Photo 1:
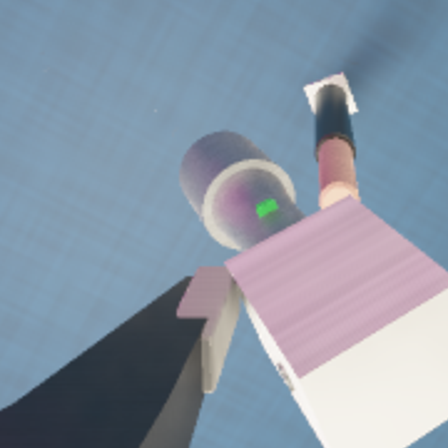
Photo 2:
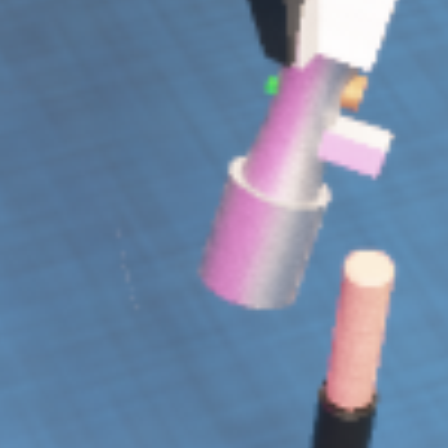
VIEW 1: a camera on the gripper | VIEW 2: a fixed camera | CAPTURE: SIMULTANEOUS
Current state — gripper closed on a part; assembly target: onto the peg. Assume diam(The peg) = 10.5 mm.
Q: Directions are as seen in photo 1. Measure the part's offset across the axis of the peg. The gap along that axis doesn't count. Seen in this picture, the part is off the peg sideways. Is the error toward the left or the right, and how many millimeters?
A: Toward the left, 30.4 mm

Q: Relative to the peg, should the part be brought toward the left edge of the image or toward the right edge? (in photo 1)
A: It should be brought toward the right edge.

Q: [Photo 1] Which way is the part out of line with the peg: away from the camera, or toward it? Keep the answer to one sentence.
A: It is out of line toward the camera.

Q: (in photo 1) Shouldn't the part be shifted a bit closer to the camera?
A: No

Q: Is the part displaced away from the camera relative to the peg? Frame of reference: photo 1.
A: No

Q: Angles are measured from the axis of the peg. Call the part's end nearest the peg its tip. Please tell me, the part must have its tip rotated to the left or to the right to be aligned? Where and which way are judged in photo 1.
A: To the right.

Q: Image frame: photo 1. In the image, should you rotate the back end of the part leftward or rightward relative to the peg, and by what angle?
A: Leftward, 22°

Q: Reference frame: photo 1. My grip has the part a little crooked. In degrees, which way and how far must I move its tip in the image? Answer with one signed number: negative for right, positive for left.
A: -22°
